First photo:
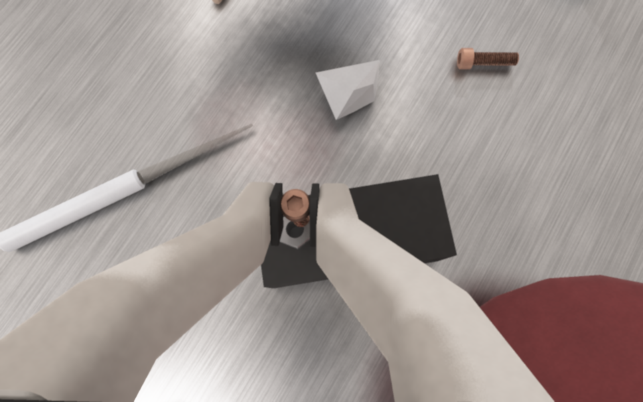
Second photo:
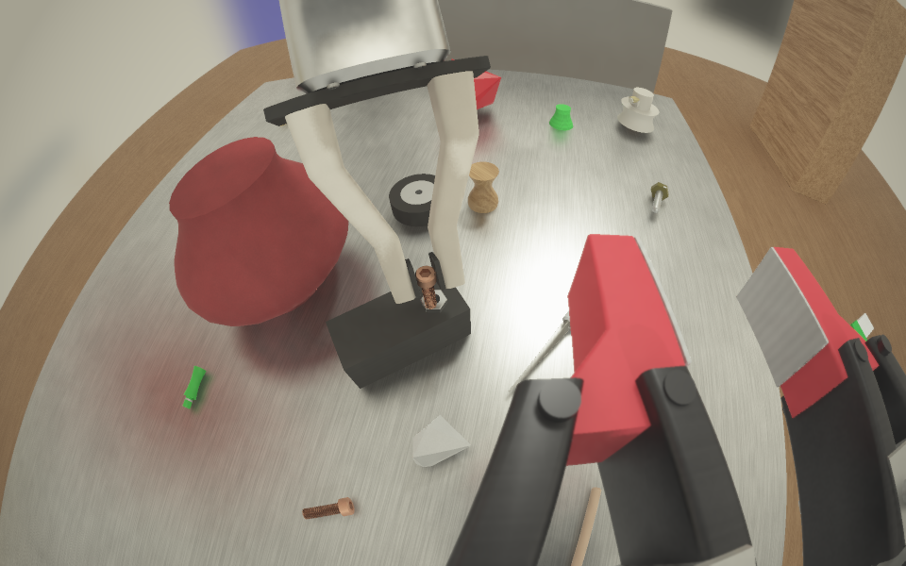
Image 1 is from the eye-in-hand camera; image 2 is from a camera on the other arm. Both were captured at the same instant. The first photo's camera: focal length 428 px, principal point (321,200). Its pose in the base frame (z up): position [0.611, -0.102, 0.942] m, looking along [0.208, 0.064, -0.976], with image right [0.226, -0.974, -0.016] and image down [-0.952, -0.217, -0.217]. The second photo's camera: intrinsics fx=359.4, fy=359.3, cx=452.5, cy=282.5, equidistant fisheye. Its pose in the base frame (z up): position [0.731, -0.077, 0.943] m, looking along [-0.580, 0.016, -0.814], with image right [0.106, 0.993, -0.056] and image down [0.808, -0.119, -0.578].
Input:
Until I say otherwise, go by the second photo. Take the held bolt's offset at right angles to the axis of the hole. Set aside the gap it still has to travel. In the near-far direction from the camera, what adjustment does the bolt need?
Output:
Move it farther from the camera.
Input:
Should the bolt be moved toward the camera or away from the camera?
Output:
away from the camera
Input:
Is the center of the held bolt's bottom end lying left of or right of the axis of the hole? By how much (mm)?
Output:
left, 1.8 mm
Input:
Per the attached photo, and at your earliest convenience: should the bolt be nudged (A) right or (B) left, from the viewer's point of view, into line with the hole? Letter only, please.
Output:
A
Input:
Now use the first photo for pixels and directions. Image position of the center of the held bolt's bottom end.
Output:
(301,218)
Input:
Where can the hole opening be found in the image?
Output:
(294,229)
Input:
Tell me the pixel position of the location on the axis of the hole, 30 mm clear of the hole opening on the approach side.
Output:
(286,213)
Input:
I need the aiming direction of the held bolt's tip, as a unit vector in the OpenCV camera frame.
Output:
[0.03, 0.22, 0.98]
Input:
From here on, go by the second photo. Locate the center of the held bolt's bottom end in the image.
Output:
(430,304)
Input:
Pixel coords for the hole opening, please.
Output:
(433,299)
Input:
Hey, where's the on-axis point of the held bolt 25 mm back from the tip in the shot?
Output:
(425,274)
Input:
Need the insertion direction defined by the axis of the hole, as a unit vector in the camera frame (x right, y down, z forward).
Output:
[0.06, 0.58, 0.81]
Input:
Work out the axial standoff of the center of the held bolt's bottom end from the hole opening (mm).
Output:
1.2 mm
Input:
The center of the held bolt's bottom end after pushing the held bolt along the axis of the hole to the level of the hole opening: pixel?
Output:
(431,305)
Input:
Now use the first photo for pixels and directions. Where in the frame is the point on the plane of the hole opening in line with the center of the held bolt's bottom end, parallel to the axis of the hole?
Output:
(301,219)
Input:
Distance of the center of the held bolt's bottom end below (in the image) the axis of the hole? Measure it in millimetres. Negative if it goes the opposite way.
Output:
-3.4
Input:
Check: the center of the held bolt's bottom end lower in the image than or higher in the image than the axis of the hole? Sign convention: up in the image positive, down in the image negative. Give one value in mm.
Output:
3.4
